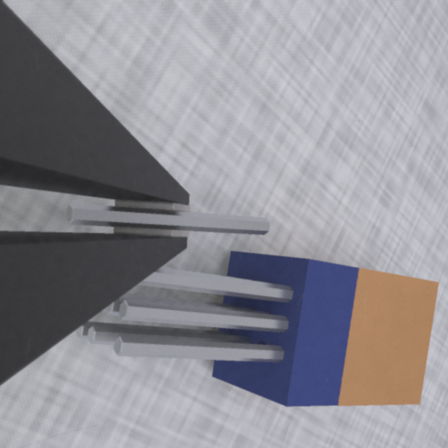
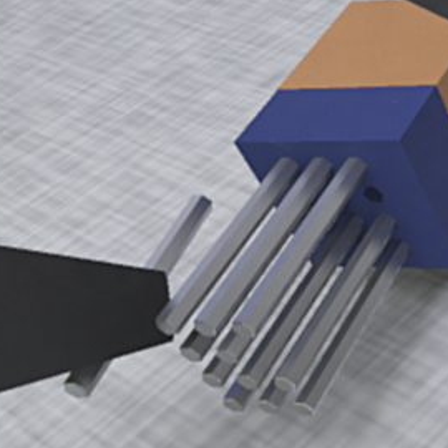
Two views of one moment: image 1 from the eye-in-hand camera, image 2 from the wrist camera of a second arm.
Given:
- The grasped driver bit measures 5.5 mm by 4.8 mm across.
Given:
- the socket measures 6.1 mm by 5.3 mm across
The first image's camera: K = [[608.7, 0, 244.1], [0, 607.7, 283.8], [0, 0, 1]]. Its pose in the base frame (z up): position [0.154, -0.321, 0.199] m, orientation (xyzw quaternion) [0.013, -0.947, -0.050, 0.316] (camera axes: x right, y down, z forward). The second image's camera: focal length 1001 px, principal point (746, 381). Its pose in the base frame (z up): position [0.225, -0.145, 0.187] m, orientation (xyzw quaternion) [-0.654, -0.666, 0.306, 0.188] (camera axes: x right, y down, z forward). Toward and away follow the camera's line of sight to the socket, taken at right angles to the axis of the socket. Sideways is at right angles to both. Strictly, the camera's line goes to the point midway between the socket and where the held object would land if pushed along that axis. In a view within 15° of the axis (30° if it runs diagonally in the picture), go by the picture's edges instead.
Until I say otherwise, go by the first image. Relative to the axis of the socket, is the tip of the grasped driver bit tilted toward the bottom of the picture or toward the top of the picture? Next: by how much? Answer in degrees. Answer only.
up, 7 deg

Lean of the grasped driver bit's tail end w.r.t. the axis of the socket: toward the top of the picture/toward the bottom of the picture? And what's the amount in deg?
down, 7 deg

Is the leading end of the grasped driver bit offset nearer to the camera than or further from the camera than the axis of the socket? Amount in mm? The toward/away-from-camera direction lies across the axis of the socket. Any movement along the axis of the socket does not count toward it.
nearer, 8.3 mm

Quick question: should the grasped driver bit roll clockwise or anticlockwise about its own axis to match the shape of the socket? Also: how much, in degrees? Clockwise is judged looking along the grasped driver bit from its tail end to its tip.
0 deg

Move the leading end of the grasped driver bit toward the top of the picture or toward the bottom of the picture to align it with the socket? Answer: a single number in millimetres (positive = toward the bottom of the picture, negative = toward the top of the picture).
+40.3

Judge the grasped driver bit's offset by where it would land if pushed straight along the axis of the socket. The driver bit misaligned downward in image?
No
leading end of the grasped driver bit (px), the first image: (265, 226)
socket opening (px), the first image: (261, 348)
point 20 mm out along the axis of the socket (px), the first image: (213, 346)
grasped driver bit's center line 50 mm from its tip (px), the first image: (121, 217)
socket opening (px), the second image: (372, 194)
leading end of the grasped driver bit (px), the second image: (203, 201)
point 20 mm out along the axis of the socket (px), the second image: (338, 245)
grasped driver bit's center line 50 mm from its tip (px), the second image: (108, 342)
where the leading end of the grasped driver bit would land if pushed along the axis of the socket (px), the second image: (226, 173)
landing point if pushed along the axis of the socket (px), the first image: (292, 232)

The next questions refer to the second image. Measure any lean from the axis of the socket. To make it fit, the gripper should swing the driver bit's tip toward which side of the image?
Right

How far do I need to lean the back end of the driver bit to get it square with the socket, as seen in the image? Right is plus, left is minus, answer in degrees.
-4°
